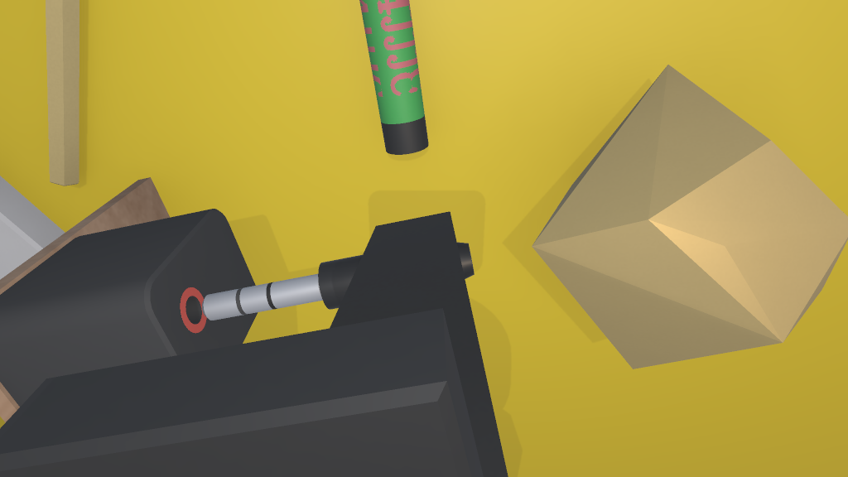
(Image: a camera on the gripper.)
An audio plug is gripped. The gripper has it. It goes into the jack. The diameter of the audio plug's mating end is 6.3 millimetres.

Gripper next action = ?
It's lined up and straight, so push it straight in.
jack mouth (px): (193, 310)
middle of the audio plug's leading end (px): (207, 308)
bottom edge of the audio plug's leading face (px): (208, 317)
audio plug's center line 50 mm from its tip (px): (409, 270)
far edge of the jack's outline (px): (201, 308)
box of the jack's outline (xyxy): [185, 295, 201, 324]
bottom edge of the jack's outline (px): (196, 324)
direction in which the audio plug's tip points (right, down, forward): [-0.98, 0.19, 0.10]
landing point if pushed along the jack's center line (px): (194, 310)
